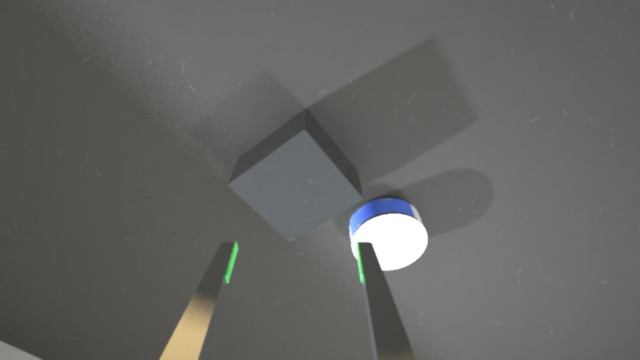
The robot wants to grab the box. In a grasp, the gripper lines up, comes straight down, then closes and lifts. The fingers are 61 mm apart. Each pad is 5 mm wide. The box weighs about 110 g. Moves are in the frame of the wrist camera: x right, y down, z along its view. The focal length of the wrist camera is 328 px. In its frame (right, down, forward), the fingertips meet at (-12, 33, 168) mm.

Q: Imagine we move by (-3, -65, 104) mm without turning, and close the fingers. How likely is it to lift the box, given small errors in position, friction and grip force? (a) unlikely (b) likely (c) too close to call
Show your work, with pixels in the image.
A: Open fingertips: (265, 142) and (339, 142)
Their height above the table: 64 mm
Way in: clear.
Between the pads: nothing. They close 11 mm short of it.
Answer: a
